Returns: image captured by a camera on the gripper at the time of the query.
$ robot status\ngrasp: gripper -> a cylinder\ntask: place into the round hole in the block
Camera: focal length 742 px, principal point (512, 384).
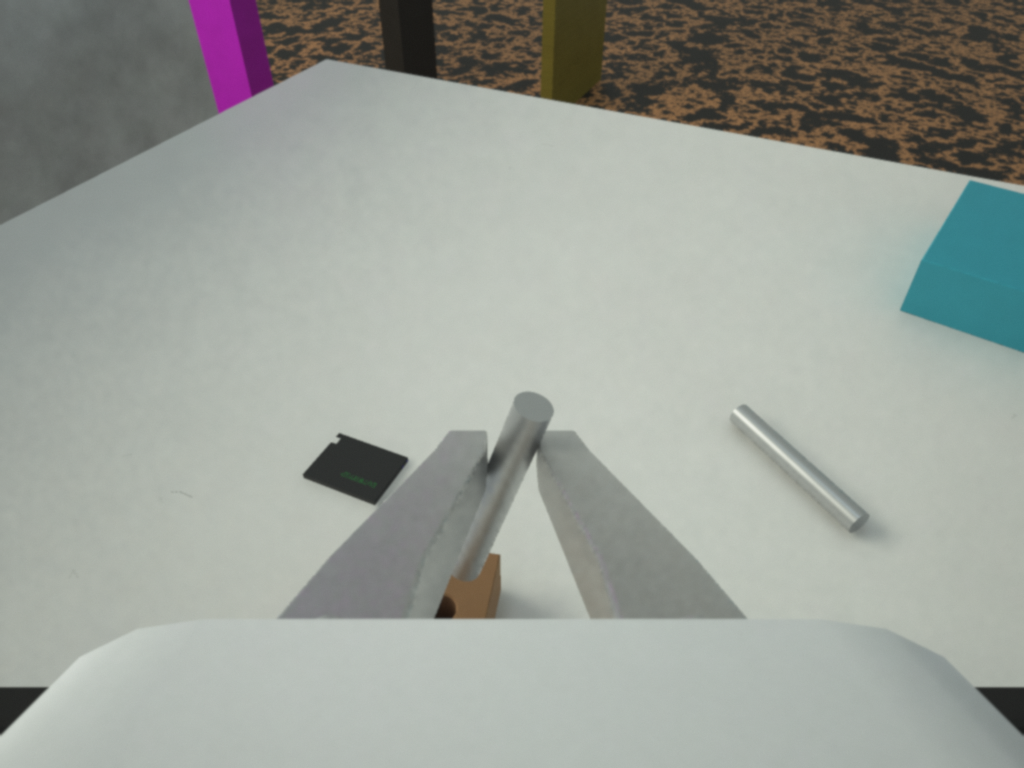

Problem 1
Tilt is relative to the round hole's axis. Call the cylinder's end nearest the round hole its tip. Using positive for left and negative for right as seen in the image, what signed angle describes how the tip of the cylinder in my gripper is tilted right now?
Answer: 16°
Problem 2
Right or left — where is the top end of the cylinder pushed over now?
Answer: It is pushed over to the right.
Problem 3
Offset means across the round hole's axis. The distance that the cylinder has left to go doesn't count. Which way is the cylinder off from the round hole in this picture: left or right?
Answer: right
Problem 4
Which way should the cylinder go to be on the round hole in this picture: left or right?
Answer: left
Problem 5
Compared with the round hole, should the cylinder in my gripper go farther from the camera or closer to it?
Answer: It should go farther from the camera.
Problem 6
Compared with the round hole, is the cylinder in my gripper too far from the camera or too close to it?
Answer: It's too close to the camera.
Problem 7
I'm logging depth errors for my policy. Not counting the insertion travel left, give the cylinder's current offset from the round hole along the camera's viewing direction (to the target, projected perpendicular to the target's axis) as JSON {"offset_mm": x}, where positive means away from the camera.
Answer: {"offset_mm": -1.9}
